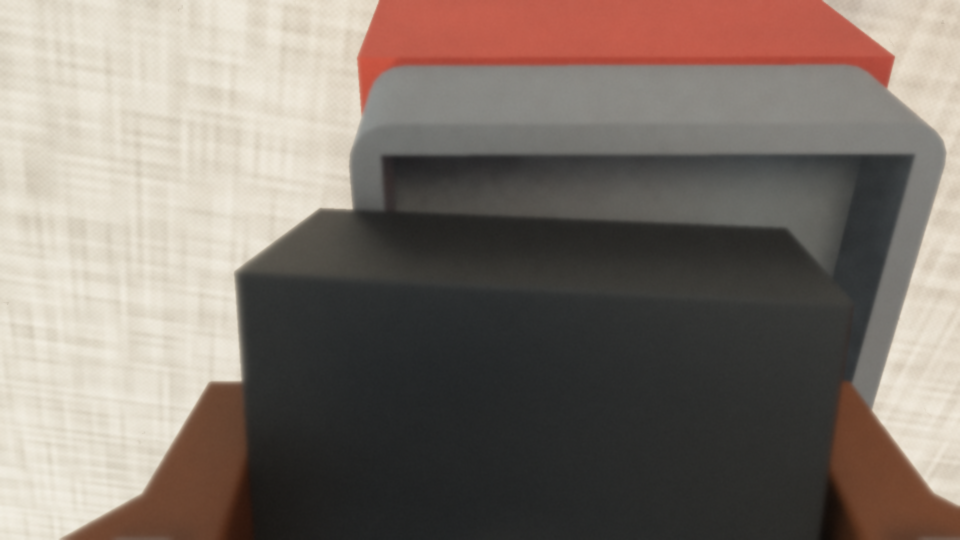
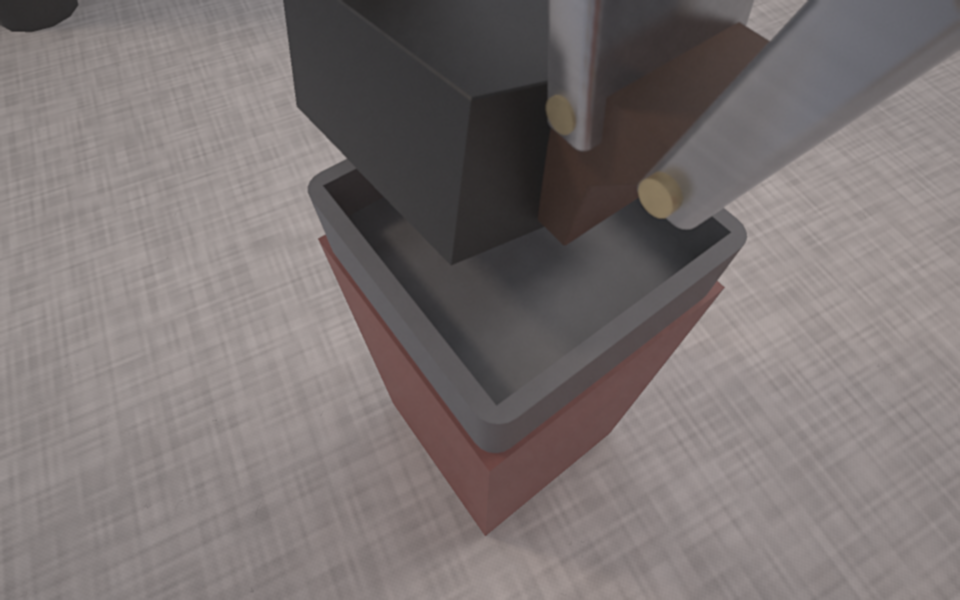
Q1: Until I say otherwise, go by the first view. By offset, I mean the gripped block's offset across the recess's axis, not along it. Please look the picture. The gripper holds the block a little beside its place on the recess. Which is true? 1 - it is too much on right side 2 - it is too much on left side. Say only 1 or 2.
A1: 2
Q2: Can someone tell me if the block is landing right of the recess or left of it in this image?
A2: It's landing left of it.
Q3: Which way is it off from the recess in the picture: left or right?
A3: Left
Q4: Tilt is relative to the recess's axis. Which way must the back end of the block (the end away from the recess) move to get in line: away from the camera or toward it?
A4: Away from the camera
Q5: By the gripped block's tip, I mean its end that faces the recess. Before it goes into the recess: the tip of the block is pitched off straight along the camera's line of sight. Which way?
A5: Away from the lens
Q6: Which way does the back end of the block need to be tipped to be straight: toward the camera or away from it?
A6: The back end needs to be tipped away from the camera.
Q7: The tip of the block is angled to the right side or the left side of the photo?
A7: It is angled to the right side.
